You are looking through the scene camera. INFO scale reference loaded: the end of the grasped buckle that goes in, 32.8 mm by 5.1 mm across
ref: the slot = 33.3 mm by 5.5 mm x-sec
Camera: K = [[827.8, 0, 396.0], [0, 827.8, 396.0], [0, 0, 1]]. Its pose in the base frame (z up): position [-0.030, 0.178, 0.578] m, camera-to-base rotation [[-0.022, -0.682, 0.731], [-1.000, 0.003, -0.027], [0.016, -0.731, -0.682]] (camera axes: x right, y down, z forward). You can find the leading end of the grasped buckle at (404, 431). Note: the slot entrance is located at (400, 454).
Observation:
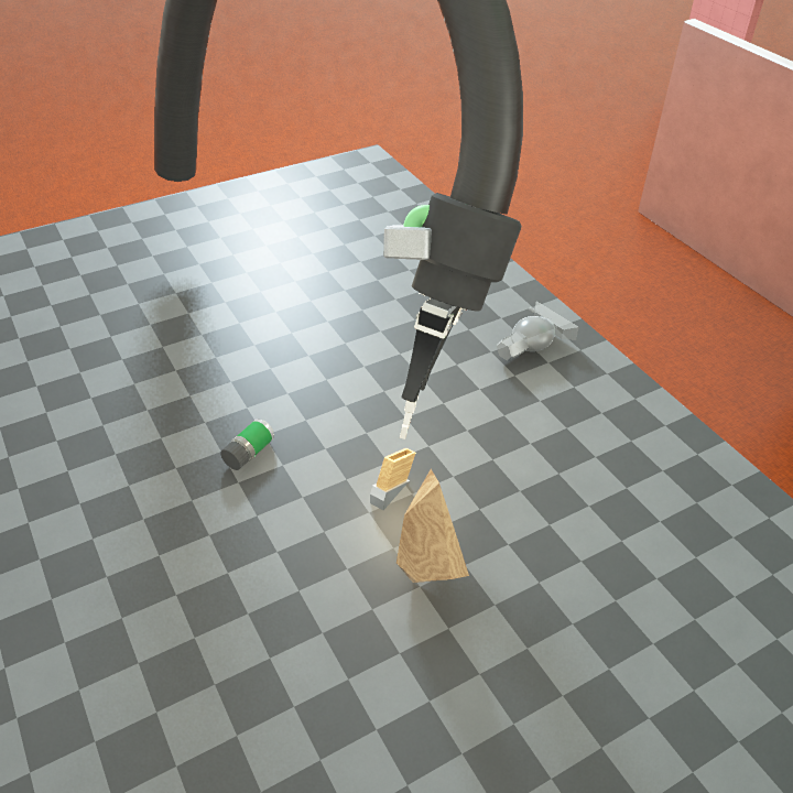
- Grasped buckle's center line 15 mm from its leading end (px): (408, 415)
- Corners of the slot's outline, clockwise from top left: (388, 457), (407, 449), (412, 452), (393, 460)
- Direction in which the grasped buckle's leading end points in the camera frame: [-0.21, 0.90, 0.38]
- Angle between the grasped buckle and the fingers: 9°
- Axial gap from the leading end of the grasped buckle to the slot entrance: 20.6 mm
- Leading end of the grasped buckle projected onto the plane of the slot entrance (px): (397, 453)

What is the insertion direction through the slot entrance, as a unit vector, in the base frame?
[-0.39, 0.27, -0.88]

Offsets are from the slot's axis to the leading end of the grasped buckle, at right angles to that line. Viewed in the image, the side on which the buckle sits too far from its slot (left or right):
Left

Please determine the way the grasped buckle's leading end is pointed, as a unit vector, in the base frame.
[-0.33, 0.20, -0.92]

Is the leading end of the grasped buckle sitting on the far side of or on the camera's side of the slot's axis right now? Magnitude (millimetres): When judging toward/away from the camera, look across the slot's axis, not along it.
Can't tell exactly from this view: probably between 4.0 mm to the camera's side and 7.0 mm to the far side. I'd look again from closer, or from another side.

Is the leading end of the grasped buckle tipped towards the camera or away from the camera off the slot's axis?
Away

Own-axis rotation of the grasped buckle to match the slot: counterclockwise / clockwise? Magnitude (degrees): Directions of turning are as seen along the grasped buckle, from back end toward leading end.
24° clockwise

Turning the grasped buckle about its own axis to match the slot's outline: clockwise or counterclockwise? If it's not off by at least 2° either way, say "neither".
Clockwise

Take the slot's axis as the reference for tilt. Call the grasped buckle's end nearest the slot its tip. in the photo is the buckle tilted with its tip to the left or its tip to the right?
right

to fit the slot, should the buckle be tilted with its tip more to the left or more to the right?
left

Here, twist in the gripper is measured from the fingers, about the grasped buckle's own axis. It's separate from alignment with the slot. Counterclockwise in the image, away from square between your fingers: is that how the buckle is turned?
Yes

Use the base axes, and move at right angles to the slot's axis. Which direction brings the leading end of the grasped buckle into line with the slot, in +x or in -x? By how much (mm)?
Hard to tell from this view: probably between 4.0 mm -x and 6.0 mm +x. I'd look again from closer, or from another side.
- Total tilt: 5°
